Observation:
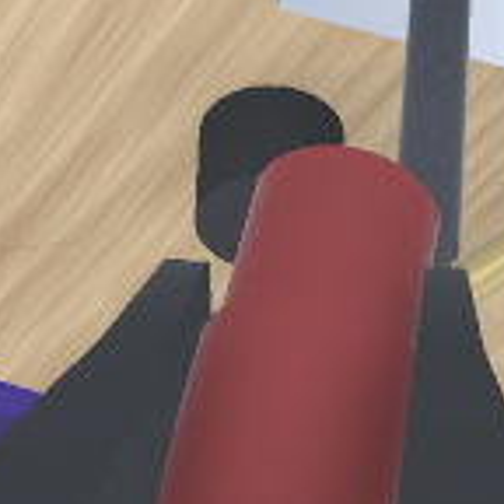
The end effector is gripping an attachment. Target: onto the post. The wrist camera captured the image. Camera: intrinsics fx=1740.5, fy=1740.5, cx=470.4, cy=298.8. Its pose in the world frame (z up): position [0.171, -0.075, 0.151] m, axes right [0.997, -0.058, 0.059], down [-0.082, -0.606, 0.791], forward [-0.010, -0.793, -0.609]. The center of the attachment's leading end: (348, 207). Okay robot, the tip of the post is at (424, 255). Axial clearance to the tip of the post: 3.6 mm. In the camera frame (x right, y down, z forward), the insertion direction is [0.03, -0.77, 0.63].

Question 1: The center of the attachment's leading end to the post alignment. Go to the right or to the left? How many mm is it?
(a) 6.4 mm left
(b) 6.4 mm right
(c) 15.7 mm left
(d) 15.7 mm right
b
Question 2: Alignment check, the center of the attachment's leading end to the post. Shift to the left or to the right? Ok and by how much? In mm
6.4 mm right
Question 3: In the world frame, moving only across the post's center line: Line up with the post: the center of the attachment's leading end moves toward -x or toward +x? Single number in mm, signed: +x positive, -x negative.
+5.0
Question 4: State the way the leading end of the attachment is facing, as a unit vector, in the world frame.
[0.19, -0.02, -0.98]
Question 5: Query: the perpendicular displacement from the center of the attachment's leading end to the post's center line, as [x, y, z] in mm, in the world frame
[5.0, -10.0, 0.8]
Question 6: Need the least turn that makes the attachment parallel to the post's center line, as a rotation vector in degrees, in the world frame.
[-1, 6, 0]
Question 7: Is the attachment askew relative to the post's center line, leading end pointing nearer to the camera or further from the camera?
nearer
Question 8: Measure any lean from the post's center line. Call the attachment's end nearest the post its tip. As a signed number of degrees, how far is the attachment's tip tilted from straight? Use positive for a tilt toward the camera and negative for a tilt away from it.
+1.6°
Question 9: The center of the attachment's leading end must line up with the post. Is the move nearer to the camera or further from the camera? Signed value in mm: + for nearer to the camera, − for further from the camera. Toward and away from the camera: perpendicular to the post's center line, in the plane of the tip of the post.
-9.2
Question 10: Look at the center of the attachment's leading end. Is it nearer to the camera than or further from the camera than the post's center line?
nearer
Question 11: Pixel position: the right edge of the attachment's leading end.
(439, 222)
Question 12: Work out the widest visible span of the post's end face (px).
55
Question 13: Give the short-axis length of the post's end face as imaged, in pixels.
36
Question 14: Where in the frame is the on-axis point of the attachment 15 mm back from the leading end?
(310, 362)
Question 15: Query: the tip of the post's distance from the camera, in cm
14.5 cm
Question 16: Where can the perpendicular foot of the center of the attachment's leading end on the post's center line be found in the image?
(422, 288)
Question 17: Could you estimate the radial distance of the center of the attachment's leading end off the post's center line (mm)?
11.2
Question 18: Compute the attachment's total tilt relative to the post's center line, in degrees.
6.3
